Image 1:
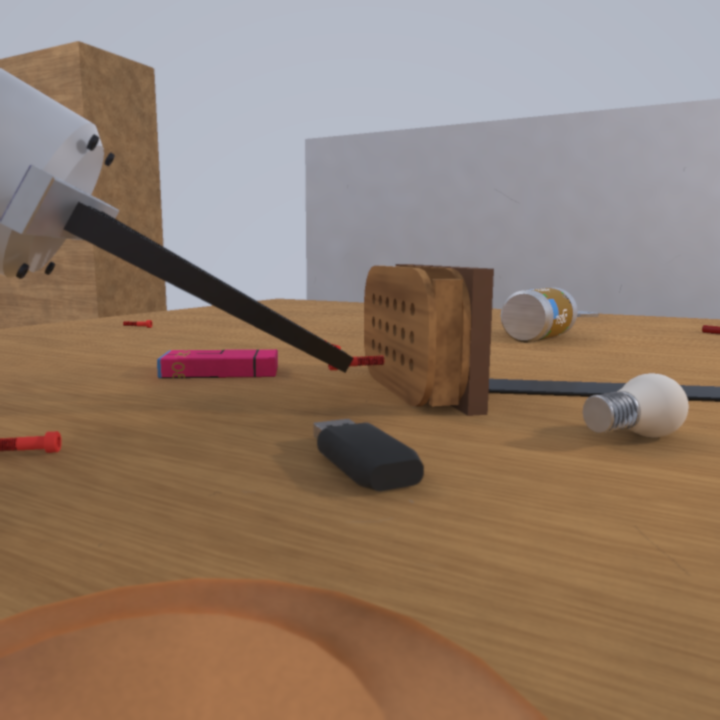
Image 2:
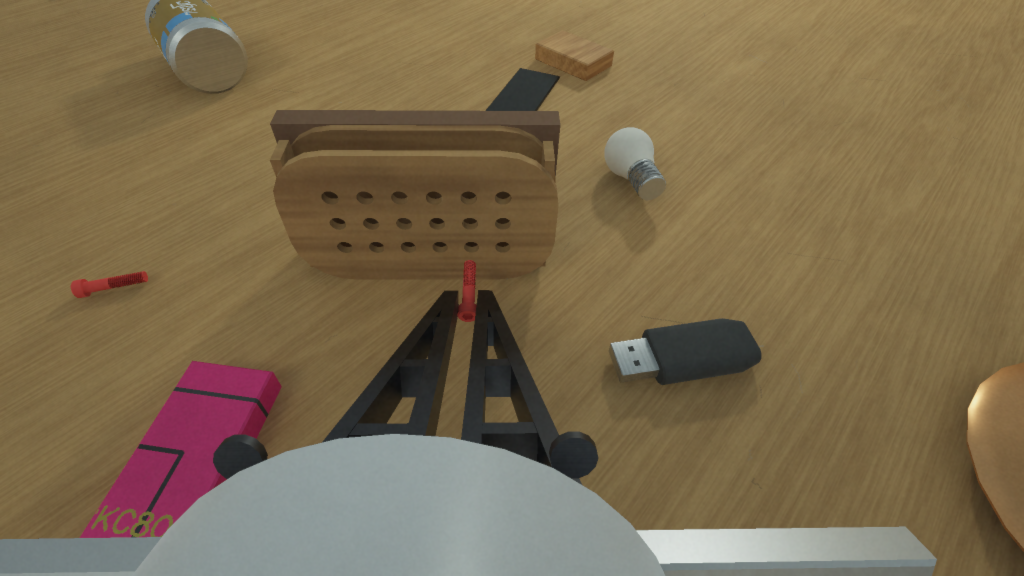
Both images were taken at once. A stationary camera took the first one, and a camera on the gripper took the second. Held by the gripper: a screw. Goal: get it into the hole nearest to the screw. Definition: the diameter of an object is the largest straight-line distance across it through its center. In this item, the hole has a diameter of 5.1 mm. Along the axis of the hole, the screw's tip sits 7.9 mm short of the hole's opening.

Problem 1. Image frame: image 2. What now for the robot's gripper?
It's lined up and straight, so slide it straight in.
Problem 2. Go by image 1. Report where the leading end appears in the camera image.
(383, 360)
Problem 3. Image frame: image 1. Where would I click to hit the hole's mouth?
(402, 360)
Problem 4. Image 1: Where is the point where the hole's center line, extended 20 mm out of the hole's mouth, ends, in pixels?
(353, 362)
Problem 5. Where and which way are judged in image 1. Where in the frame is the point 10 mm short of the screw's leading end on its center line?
(358, 361)
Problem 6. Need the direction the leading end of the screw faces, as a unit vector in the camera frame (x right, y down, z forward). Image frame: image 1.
[0.97, -0.04, 0.25]
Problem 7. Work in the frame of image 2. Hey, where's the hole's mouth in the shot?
(471, 247)
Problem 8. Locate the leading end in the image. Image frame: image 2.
(470, 263)
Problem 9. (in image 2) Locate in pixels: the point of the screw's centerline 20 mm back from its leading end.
(467, 312)
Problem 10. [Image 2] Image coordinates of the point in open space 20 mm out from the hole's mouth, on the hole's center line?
(469, 292)
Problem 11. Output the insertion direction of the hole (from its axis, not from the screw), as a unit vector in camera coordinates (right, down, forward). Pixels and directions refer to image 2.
[-0.02, -0.75, 0.66]
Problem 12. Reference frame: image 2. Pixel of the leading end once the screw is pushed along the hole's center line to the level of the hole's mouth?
(470, 246)
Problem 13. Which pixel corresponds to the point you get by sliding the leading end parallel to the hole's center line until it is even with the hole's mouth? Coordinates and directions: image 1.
(402, 359)
